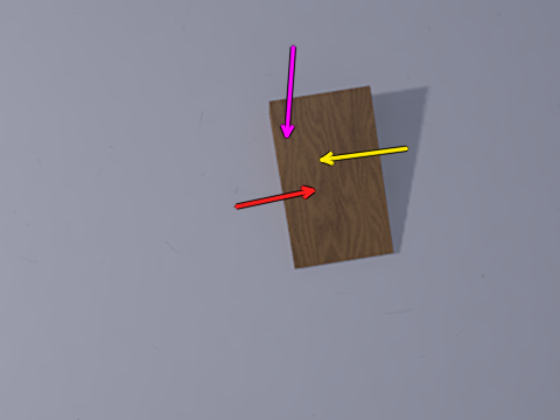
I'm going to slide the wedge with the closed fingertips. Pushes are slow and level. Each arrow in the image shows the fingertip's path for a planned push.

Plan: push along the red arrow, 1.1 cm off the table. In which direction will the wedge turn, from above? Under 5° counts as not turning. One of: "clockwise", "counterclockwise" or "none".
counterclockwise
